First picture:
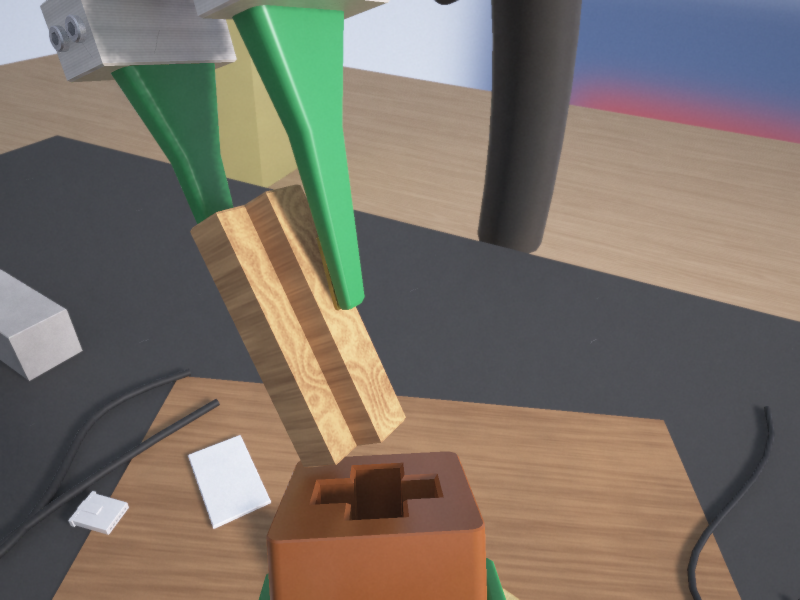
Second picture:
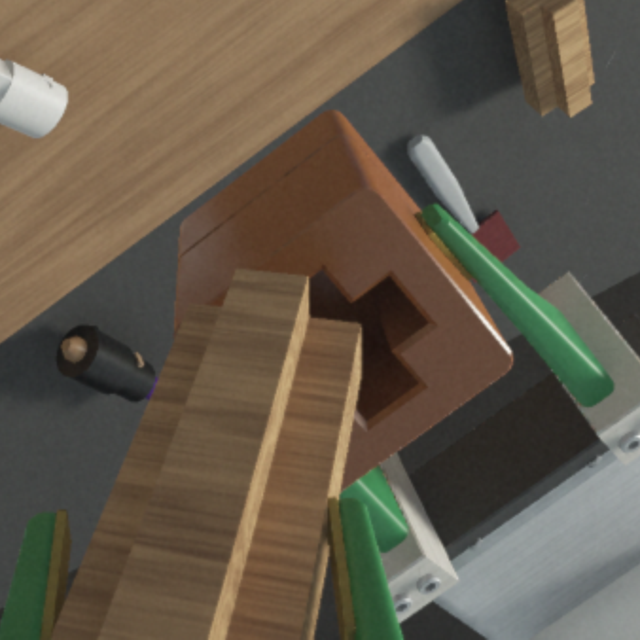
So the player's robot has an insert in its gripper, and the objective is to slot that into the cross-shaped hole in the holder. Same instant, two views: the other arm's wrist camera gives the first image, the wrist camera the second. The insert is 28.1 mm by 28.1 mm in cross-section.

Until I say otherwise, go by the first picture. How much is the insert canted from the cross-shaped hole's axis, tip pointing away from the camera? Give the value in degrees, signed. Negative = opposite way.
1
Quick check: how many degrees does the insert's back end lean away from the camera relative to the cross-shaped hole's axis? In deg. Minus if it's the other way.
-1
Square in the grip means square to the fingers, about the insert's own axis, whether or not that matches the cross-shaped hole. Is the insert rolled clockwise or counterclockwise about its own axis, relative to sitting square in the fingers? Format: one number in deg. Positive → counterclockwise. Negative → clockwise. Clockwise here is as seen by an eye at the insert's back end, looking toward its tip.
2
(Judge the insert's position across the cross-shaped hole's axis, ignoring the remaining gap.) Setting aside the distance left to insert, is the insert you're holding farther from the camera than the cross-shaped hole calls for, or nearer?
Farther
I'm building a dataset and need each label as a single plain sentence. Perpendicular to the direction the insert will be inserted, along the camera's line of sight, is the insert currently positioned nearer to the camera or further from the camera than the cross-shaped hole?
It is positioned further from the camera.
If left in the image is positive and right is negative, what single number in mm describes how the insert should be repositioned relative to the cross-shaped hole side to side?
-5.0 mm
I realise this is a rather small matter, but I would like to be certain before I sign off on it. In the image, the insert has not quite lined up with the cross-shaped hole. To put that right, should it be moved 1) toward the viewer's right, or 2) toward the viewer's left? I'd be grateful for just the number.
1
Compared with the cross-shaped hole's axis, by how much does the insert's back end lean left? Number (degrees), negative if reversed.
22
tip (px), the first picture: [354, 436]
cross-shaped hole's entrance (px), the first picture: [377, 488]
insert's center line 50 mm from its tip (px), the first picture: [272, 261]
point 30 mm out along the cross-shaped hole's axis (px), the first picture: [371, 363]
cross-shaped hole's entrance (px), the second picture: [345, 349]
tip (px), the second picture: [275, 337]
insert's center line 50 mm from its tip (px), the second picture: [192, 619]
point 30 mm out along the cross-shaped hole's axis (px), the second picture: [373, 452]
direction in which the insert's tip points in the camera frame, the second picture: [0.22, -0.46, 0.86]
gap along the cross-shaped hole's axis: 8.3 mm
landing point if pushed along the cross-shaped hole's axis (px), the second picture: [272, 314]
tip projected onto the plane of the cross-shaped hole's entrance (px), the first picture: [356, 467]
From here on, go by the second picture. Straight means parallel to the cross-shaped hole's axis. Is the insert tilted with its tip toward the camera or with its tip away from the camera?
It's tilted 12° with its tip toward the camera.
